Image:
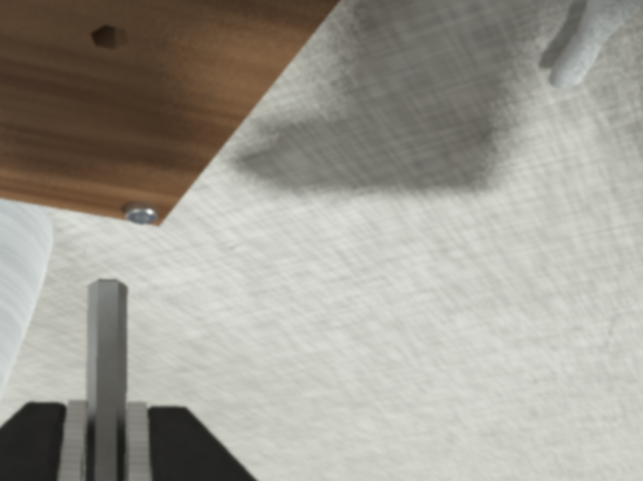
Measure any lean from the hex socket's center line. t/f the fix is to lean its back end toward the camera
true
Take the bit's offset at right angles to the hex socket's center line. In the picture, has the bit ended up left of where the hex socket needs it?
No
